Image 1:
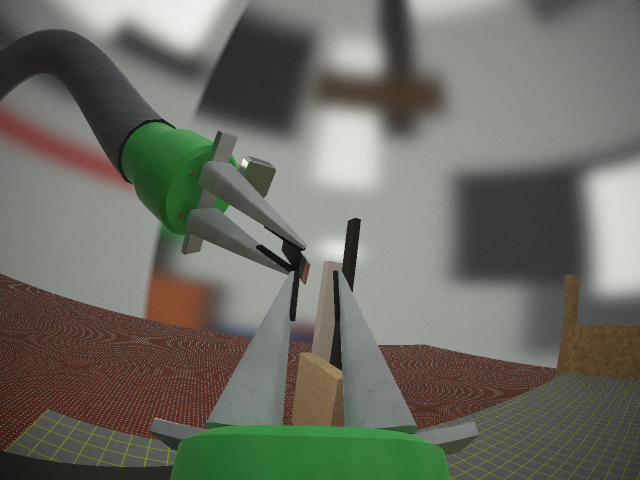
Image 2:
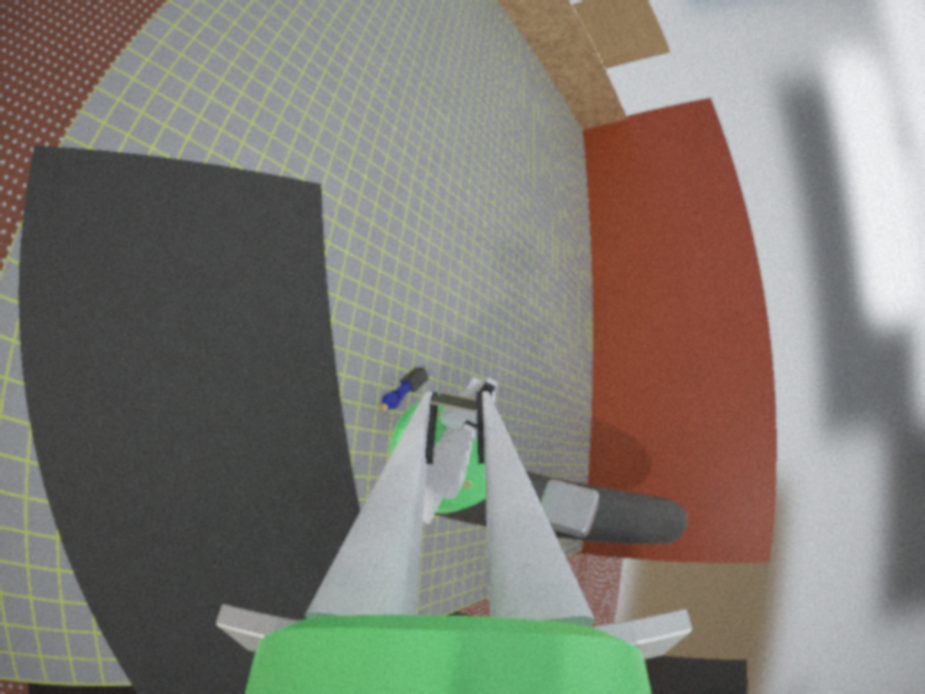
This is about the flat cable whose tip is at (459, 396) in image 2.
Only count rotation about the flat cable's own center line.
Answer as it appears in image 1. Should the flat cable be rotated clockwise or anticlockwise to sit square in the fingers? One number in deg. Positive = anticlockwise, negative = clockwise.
-12
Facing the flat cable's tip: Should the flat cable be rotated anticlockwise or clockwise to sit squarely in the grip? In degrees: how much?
12 degrees clockwise
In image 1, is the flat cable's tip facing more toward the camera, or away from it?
Toward
